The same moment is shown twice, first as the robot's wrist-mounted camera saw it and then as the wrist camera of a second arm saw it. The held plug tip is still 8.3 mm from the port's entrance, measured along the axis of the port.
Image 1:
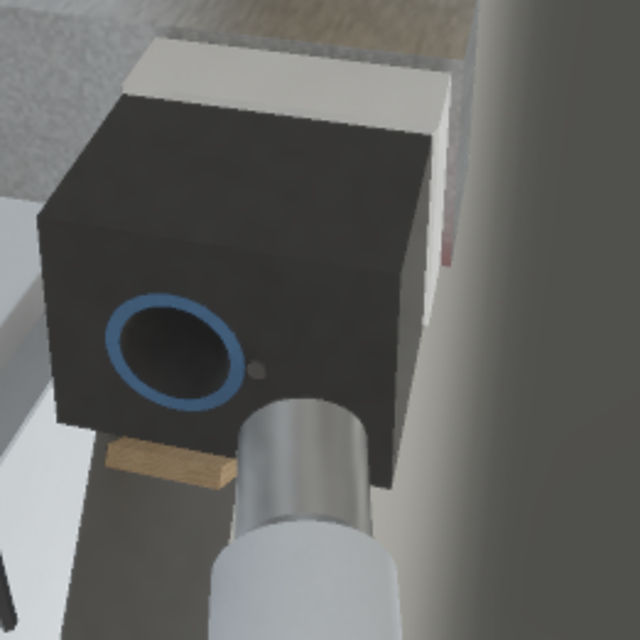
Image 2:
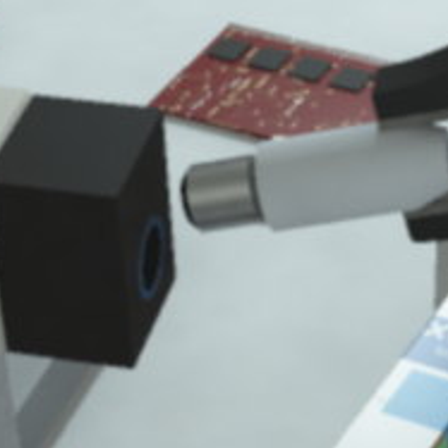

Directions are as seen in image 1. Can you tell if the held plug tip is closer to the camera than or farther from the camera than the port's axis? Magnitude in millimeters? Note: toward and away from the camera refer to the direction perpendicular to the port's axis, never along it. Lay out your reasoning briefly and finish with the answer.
Image 1: tip at (301, 424), port at (174, 353)
Image 2: tip at (188, 200), port at (151, 257)
Let g be the gap along the axis, d the offset away from image 1's camera, and s the offset to the right in image 1
s ≈ 13.7 mm
In image 1 it looks 0.7 mm out along the axis: 0.73 g + 0.68 d - 0.05 s = 0.7
In image 2 it looks 4.9 mm out along the axis: 0.96 g + 0.25 d - 0.1 s = 4.9
Solving: g = 8.3 mm, d = -6.9 mm
Answer: closer, 6.9 mm

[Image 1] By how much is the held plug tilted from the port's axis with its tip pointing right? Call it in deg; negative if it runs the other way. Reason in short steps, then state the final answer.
Tip at (301, 424)
10 mm back along its center line: (303, 530)
If it were straight, that would be at (274, 517)
The difference has a component of 32.3 px right
At about 12.21 px/mm, that's 32.3 / 12.21 = 2.6 mm
Its rear end leans asin(2.6 / 10) = 15° that way, so its tip points left
Answer: -15

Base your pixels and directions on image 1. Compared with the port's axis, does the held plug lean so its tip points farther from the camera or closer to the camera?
closer
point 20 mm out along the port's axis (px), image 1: (97, 521)
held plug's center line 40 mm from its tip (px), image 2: (423, 161)
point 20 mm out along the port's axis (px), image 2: (263, 272)
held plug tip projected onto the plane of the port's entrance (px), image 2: (140, 194)
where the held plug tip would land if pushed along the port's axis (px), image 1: (321, 358)
